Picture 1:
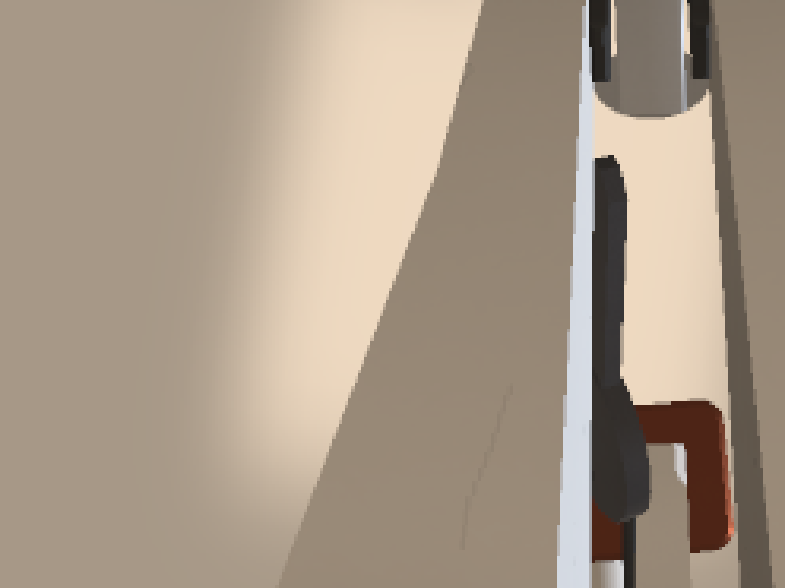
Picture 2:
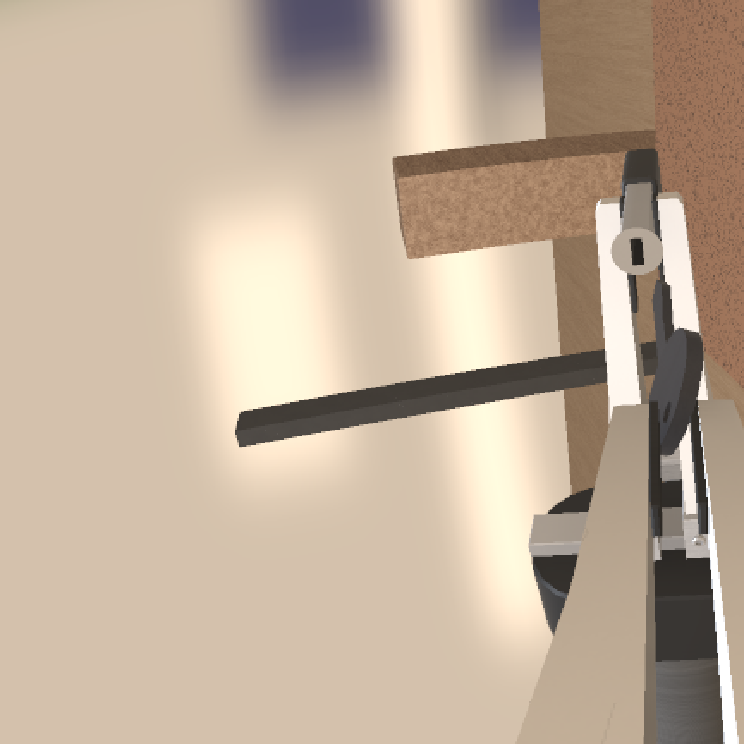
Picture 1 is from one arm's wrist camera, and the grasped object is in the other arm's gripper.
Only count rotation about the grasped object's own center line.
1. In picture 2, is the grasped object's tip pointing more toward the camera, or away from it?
Away

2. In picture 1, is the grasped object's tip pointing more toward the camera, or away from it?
Toward

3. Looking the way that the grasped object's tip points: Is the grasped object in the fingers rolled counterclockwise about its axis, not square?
No
